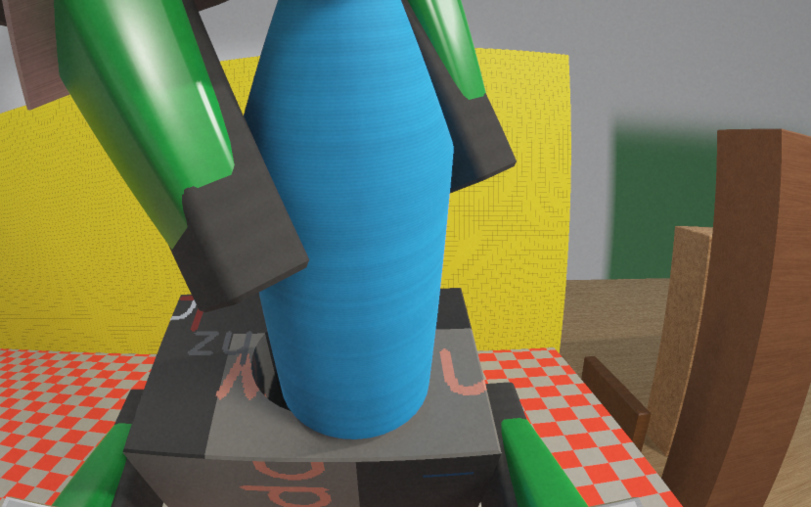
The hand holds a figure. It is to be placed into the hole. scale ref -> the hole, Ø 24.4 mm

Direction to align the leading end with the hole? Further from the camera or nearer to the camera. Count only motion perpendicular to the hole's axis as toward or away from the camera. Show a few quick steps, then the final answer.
Leading end at (355, 378), hole at (321, 356)
Gap along the axis ≈ 0.9 mm
Pushed straight in, it lands at (355, 382)
Its miss has a component of 28.5 px nearer to the camera
Scale that way ≈ 4.53 px/mm
Offset = 28.5 / 4.53 = 6.3 mm
Final answer: further

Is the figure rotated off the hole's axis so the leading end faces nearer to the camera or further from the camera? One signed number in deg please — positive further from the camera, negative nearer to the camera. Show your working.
If it were straight, the figure would be seen about 39° from end-on
It's seen about 39° from end-on
Its back end leans 39 - 39 = 0°
Final answer: 0

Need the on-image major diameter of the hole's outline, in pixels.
141 px

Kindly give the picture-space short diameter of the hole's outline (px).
105 px

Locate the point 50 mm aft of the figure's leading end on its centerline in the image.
(339, 46)

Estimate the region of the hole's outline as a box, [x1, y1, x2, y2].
[251, 309, 392, 414]

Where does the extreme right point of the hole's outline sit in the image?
(391, 349)

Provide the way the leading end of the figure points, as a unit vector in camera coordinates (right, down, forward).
[0.00, 0.76, 0.65]

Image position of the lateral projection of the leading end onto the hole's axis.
(320, 352)

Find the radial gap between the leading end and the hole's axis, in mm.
8.2 mm
